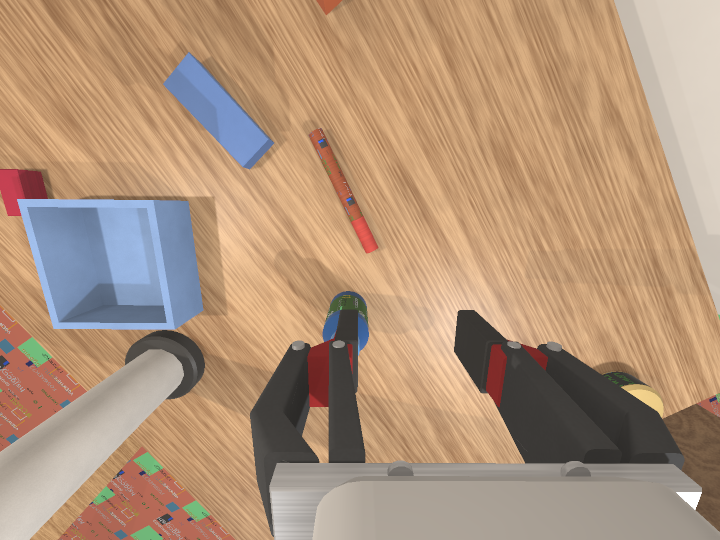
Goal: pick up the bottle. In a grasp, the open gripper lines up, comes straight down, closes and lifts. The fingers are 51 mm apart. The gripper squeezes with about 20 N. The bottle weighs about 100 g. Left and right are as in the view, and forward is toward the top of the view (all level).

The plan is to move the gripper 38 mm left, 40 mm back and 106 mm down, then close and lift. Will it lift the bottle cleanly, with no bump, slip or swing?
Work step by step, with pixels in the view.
Open fingertips: [318, 318] and [372, 318]
Their height above the table: 82 mm
Way in: clear.
The fingers overlap it by 17 mm from their tips.
They meet a corner or a slope.
That's too steep for friction to hold.
Answer: No

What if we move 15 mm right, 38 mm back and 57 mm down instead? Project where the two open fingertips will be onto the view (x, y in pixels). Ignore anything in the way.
[378, 343] and [445, 343]

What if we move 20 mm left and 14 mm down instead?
[323, 320] and [412, 320]

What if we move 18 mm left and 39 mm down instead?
[331, 304] and [408, 304]

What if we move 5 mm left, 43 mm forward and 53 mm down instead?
[351, 237] and [426, 238]
